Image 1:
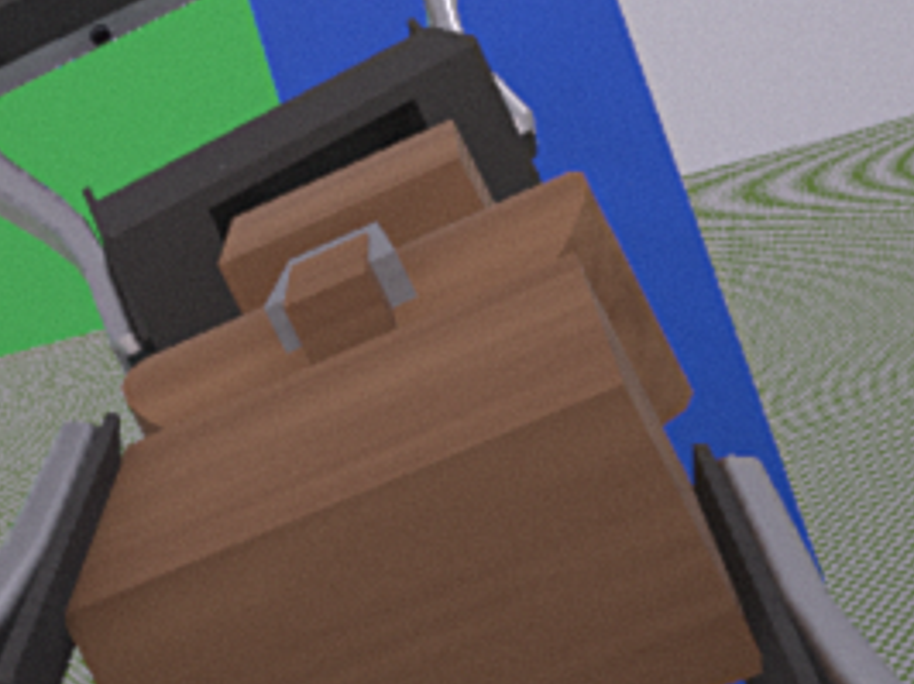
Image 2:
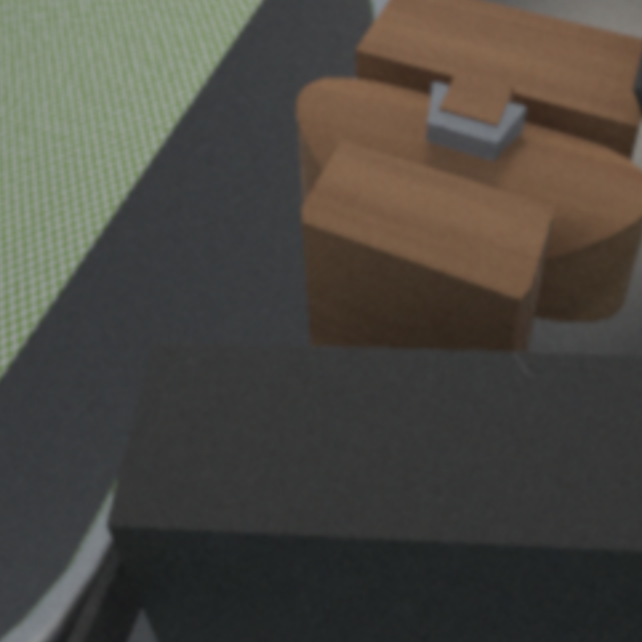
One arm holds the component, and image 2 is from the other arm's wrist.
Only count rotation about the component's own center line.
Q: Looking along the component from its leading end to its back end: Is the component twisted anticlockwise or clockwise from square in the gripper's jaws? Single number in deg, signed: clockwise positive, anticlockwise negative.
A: 26
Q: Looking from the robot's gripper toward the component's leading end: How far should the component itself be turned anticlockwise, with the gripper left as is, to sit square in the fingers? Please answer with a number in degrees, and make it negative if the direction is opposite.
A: -26
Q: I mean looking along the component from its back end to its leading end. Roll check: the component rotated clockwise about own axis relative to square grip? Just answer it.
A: No
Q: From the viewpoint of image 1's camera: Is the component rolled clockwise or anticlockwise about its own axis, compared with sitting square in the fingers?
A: Anticlockwise
